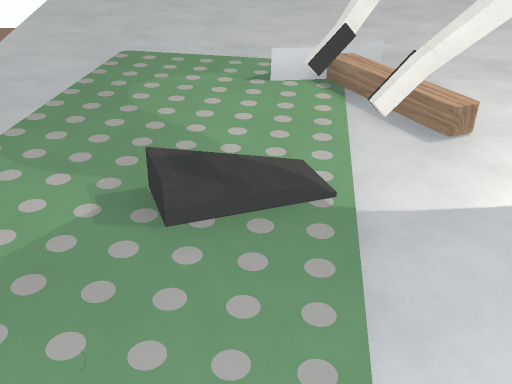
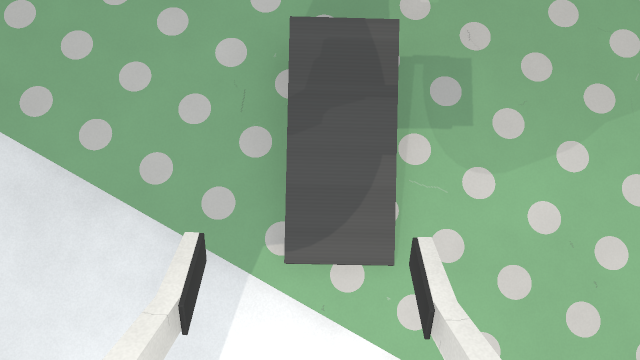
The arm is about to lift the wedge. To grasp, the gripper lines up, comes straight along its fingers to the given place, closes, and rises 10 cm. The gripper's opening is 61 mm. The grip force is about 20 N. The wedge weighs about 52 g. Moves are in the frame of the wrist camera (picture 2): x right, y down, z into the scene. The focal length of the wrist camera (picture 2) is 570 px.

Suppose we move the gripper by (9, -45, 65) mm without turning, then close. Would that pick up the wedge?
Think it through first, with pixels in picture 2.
Open fingertips: (258, 117) and (406, 121)
Their height above the table: 7 mm
Way in: clear.
The fingers overlap it by 14 mm from their tips.
Width at the pads: 43 mm
Once gripped, the pads press on it head-on.
Weight: about 52 g
Center of mass: (341, 115)
The pads can hold that.
Answer: Yes.

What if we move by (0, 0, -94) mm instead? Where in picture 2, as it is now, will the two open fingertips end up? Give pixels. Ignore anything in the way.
(64, 329) and (521, 337)

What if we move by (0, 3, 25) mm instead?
(220, 246) and (398, 249)

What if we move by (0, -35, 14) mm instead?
(214, 131) and (403, 136)

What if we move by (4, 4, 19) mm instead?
(229, 250) and (414, 254)

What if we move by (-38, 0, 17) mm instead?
(98, 240) and (285, 244)

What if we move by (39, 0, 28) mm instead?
(334, 237) and (509, 240)
